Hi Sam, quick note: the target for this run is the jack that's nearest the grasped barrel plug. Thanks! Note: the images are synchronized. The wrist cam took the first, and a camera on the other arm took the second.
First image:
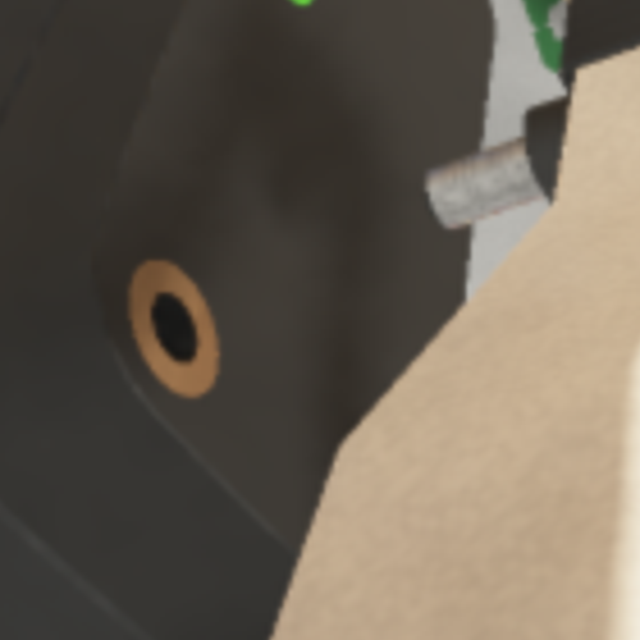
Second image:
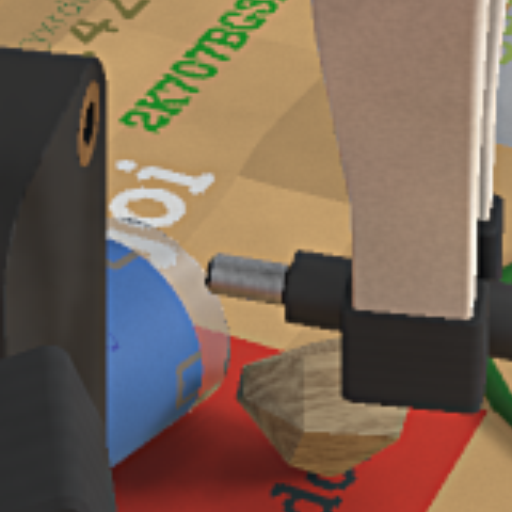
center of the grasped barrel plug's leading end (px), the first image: [433, 201]
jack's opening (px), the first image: [174, 328]
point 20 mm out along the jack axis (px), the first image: [380, 250]
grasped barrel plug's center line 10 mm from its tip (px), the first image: [538, 165]
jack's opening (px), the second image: [88, 123]
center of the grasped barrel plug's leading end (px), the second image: [209, 272]
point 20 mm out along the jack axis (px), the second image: [238, 141]
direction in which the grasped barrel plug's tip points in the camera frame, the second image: [-0.93, -0.15, 0.34]
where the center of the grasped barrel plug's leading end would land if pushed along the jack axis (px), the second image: [74, 254]
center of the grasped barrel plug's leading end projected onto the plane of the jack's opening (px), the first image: [263, 266]
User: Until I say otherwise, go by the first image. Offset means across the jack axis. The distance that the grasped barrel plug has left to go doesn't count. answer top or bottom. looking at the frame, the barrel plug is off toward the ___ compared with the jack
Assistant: top
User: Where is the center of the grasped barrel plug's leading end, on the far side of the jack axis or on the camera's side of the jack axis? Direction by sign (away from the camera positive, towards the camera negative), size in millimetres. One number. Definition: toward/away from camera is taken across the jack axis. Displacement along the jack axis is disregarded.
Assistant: 17
